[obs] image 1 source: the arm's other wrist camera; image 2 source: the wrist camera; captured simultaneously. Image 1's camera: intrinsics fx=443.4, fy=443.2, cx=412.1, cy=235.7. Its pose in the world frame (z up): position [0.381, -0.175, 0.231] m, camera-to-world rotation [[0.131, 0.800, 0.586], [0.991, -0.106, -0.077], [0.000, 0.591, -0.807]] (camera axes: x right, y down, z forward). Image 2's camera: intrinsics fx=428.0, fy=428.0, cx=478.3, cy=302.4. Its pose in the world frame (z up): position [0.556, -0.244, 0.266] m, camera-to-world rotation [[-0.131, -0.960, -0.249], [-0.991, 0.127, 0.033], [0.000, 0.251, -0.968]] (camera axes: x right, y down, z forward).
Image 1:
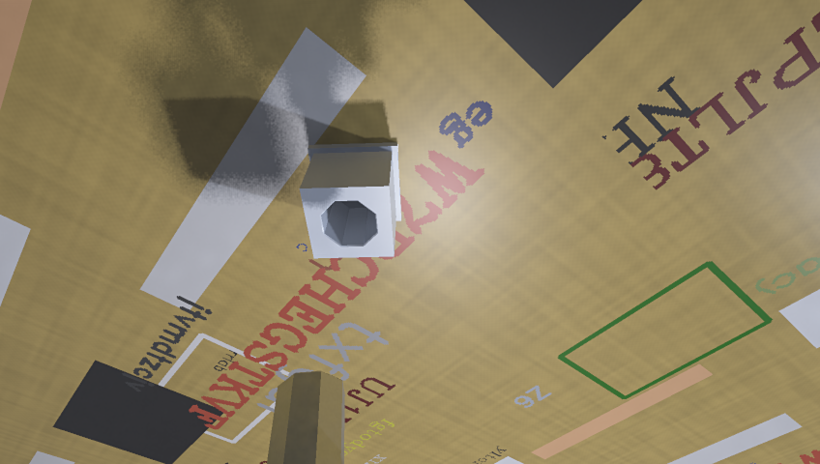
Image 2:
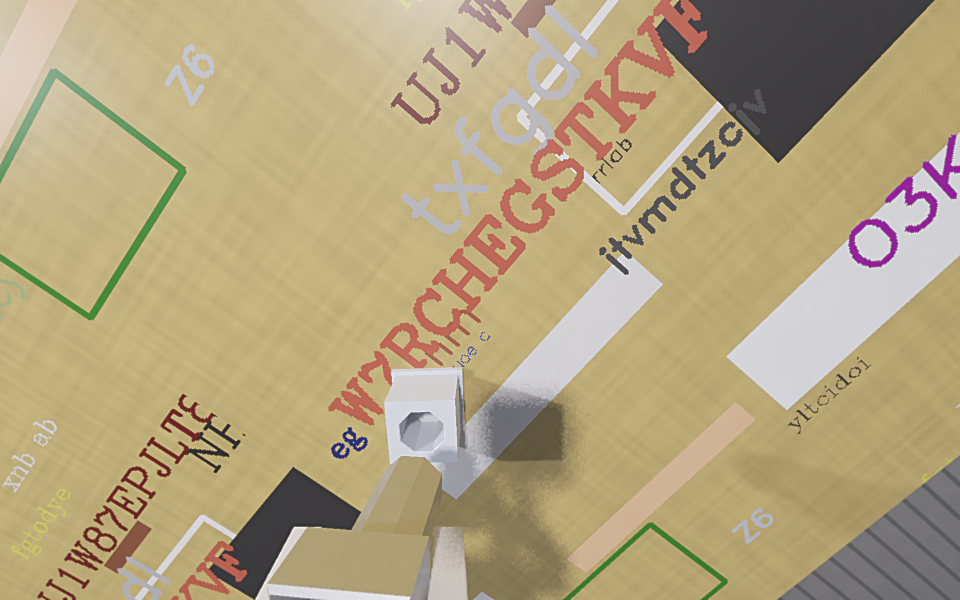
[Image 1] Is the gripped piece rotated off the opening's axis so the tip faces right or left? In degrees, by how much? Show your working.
Tip at (312, 387)
10 mm back along its center line: (309, 424)
If it were straight, that would be at (305, 422)
The difference has a component of 4.8 px right
At about 4.09 px/mm, that's 4.8 / 4.09 = 1.2 mm
Its rear end leans asin(1.2 / 10) = 7° that way, so its tip points left
Answer: Left, 7°
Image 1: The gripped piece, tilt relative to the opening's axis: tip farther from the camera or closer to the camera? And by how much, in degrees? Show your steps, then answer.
Tip at (312, 387)
10 mm back along its center line: (309, 424)
If it were straight, that would be at (305, 422)
The difference has a component of 0.9 px farther from the camera
At about 2.23 px/mm, that's 0.9 / 2.23 = 0.4 mm
Its rear end leans asin(0.4 / 10) = 2° that way, so its tip points closer to the camera
Answer: Closer, 2°
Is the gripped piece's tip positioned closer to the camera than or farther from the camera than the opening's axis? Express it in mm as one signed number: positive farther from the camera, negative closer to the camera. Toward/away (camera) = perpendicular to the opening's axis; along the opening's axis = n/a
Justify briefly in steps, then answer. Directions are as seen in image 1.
Image 1: tip at (312, 387), opening at (349, 224)
Image 2: tip at (414, 481), opening at (421, 432)
Let g be the gap along the axis, d the offset away from image 1's camera, and s the offset to the right in image 1
s ≈ -0.9 mm
In image 1 it looks 44.4 mm out along the axis: 0.58 g + 0.81 d = 44.4
In image 2 it looks 13.5 mm out along the axis: 0.53 g - 0.85 d - 0.01 s = 13.5
Solving: g = 52.8 mm, d = 17.0 mm
Answer: 17.0
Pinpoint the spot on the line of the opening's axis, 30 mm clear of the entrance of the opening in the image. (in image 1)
(337, 284)
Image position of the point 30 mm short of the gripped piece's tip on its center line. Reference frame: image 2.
(379, 562)
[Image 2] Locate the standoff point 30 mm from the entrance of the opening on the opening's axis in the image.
(410, 479)
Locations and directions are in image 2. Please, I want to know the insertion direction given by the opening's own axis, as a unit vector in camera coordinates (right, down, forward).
[0.00, -0.25, 0.97]
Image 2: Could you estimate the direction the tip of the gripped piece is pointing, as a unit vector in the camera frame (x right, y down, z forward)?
[0.10, -0.18, 0.98]
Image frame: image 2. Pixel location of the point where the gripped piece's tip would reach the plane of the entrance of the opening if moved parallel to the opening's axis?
(433, 396)
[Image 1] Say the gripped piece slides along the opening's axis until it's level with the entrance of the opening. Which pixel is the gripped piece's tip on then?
(338, 261)
